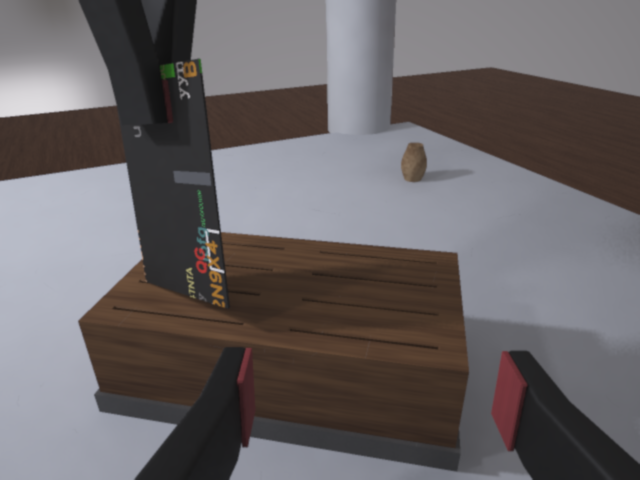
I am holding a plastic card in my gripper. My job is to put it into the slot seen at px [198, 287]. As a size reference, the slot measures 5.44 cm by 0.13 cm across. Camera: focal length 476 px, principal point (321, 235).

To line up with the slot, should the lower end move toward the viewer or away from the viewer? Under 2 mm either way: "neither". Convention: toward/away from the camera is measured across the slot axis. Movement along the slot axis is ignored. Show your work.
Lower end at (184, 294), slot at (198, 287)
Gap along the axis ≈ 4.9 mm
Pushed straight in, it lands at (186, 304)
Its miss has a component of 14.3 px toward the viewer
Scale that way ≈ 1.34 px/mm
Offset = 14.3 / 1.34 = 10.7 mm
=> away
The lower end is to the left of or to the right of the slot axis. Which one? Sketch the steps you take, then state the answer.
Lower end at (184, 294), slot at (198, 287)
Gap along the axis ≈ 4.9 mm
Pushed straight in, it lands at (186, 304)
Its miss has a component of 14.8 px to the left
Scale that way ≈ 2.51 px/mm
Offset = 14.8 / 2.51 = 5.9 mm
=> left
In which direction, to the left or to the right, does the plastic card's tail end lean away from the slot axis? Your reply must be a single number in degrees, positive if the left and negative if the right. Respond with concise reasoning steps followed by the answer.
Lower end at (184, 294)
50 mm back along its center line: (166, 169)
If it were straight, that would be at (163, 176)
The difference has a component of 3.8 px to the right
At about 2.9 px/mm, that's 3.8 / 2.9 = 1.3 mm
Its tail end leans asin(1.3 / 50) = 1° that way, so its lower end points to the left
=> -1
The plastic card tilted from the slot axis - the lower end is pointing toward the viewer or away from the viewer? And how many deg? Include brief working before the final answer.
If it were straight, the plastic card would be seen about 57° from end-on
It's seen about 70° from end-on
Its tail end leans 70 - 57 = 13° away from the viewer, so its lower end points toward the viewer
=> 13° toward
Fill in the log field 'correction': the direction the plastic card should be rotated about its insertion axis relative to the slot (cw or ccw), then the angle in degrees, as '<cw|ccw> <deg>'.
ccw 27
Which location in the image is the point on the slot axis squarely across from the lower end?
(196, 277)
